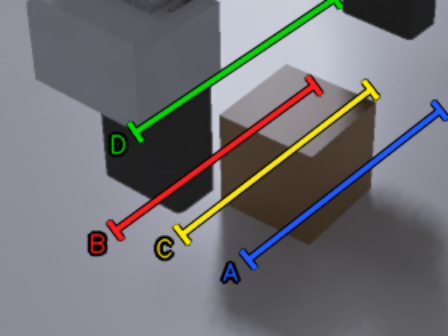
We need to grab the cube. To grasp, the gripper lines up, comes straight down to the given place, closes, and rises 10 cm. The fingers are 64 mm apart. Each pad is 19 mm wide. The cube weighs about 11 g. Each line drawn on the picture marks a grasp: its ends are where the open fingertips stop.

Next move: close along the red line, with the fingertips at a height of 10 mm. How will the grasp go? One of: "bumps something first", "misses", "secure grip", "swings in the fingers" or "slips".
secure grip
